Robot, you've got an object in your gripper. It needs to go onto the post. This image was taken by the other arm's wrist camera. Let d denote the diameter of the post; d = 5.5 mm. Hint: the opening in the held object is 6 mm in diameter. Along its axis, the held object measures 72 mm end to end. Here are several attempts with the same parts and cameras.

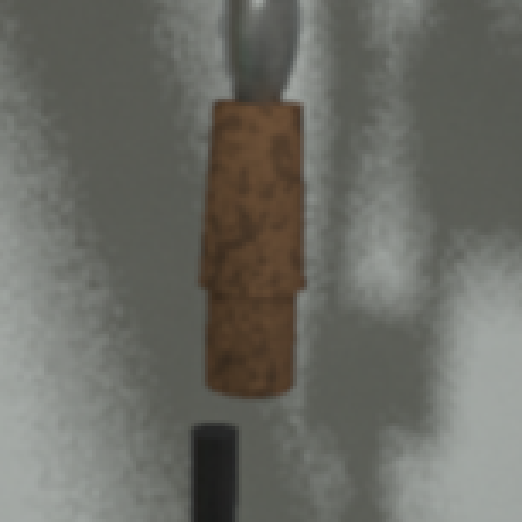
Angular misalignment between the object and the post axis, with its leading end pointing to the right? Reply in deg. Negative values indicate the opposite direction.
-0.7
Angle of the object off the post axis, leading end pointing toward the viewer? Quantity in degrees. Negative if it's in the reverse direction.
0.0
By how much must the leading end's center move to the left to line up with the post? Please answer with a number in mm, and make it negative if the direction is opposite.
3.8
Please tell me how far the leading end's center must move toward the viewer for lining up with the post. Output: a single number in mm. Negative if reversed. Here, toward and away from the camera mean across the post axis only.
2.1
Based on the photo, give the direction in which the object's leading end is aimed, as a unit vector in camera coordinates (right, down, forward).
[-0.02, 0.97, 0.24]

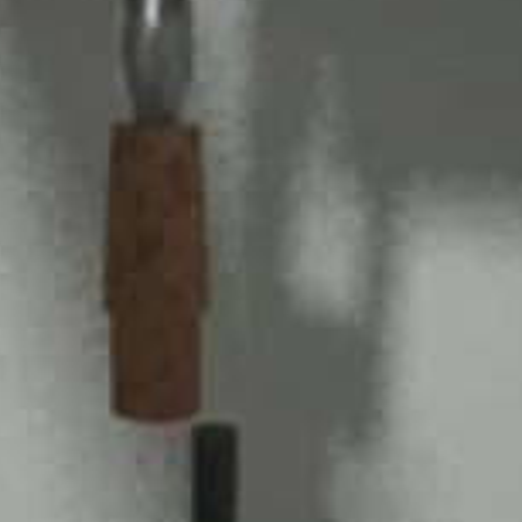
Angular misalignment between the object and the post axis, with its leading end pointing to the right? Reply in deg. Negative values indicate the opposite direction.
0.1
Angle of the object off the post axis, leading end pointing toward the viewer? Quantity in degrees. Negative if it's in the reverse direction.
4.0
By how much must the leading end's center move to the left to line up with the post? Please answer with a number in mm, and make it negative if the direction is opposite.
-6.5
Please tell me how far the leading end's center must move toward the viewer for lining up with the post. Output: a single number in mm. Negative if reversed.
-0.3
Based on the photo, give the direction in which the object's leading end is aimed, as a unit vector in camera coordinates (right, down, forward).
[-0.01, 0.99, 0.17]
